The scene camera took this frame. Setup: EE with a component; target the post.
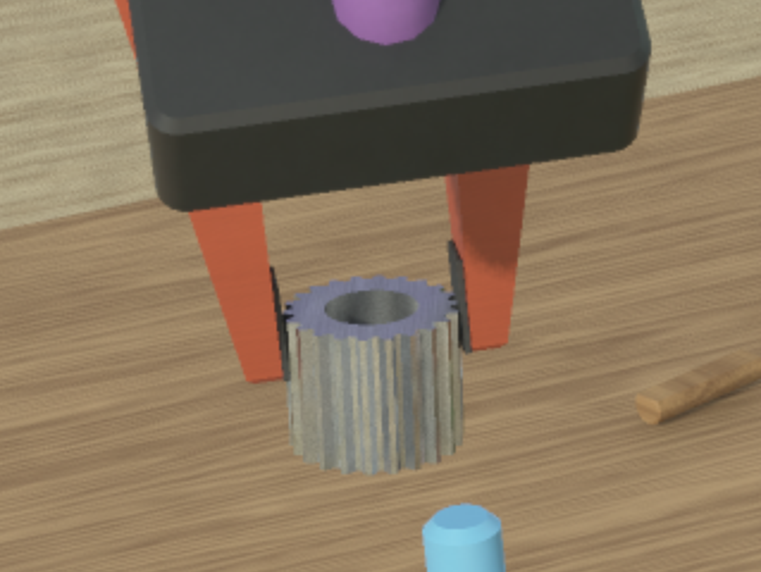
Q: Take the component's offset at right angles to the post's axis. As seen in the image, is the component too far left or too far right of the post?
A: Too far left

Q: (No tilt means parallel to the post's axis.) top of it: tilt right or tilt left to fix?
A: left

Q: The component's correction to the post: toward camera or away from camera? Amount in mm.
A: Toward camera, 5.3 mm.
